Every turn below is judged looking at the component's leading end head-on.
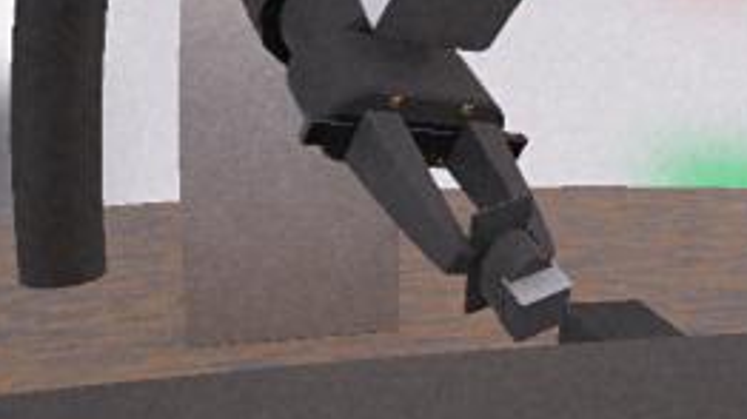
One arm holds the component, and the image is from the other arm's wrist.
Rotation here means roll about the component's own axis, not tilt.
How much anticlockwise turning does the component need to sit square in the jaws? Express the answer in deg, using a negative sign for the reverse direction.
-23
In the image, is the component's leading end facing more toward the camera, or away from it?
toward
